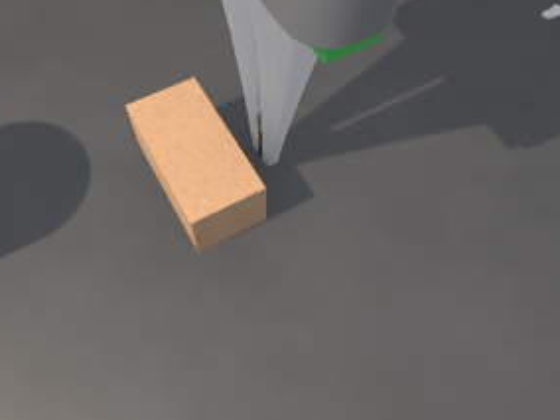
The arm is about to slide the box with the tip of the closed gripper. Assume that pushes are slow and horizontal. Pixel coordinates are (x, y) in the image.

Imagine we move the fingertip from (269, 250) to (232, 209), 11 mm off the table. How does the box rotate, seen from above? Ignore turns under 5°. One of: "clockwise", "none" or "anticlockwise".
none
